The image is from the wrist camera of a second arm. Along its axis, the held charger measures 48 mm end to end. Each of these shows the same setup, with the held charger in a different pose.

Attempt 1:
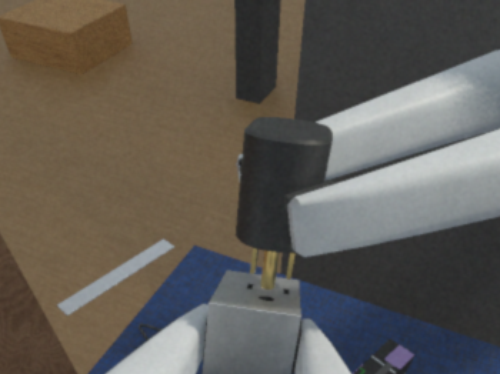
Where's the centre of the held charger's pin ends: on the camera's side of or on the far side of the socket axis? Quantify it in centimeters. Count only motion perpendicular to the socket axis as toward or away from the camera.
0.5 cm to the far side
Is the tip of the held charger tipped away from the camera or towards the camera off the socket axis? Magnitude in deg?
11° away
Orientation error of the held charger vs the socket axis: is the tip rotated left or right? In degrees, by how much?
0°
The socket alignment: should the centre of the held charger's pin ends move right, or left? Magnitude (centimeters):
0.0 cm
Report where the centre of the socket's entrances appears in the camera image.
(267, 293)

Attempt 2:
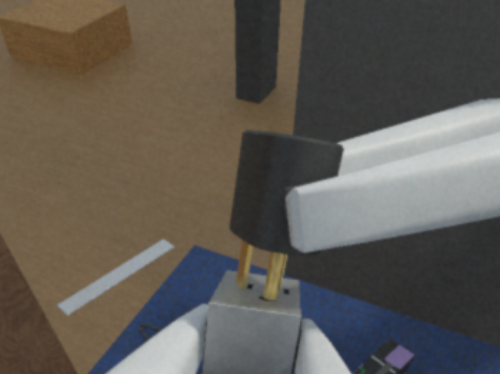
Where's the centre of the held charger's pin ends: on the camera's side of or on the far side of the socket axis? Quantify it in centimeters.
0.1 cm to the camera's side
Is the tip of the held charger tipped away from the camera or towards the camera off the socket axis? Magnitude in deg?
0°
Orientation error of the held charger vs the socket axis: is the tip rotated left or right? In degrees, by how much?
2° left
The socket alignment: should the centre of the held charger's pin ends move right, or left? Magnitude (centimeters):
0.1 cm right
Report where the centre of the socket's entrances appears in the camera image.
(267, 293)

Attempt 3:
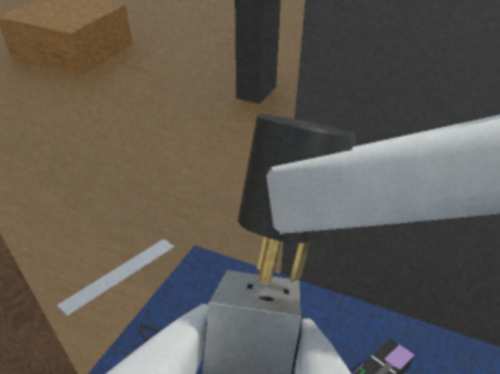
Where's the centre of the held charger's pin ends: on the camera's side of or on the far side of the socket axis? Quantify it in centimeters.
0.3 cm to the far side
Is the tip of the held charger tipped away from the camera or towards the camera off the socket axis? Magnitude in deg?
5° away
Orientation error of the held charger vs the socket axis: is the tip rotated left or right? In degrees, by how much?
5° left
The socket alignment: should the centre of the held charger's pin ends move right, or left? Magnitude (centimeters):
0.1 cm left
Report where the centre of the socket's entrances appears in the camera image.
(267, 293)

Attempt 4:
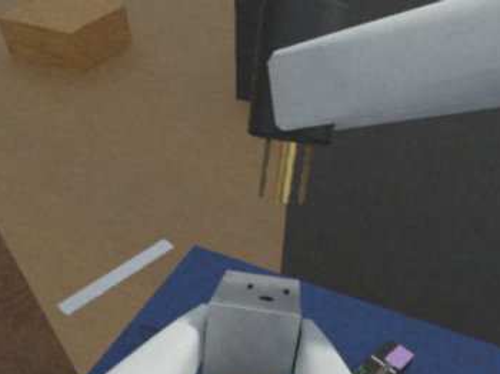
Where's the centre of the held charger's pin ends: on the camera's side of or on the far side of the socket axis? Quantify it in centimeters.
0.0 cm
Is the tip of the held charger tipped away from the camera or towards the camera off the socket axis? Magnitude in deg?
0°
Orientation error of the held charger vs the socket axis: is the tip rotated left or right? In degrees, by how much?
0°
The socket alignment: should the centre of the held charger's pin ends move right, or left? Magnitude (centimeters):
0.0 cm
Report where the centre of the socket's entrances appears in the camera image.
(267, 293)

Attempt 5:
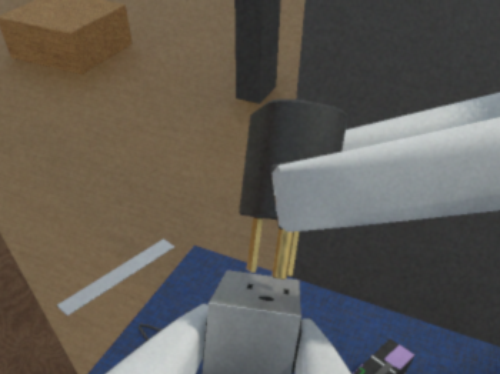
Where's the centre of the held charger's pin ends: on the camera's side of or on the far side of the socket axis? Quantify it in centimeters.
0.3 cm to the camera's side
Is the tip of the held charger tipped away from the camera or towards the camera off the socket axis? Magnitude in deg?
8° towards
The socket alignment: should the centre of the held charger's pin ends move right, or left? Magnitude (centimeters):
0.1 cm left
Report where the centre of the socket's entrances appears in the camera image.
(267, 293)

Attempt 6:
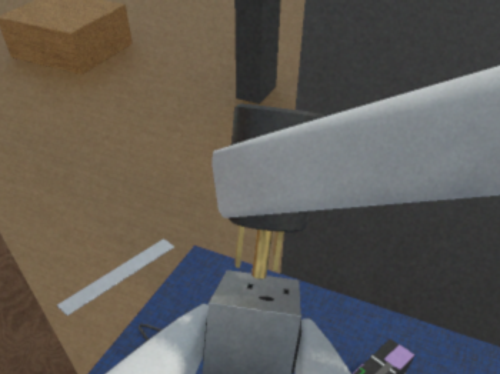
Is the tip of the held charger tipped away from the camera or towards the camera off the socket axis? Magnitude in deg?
3° away
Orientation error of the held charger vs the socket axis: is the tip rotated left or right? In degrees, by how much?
0°
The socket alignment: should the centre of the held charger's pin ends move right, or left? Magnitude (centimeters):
0.4 cm right
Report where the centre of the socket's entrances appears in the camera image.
(267, 293)
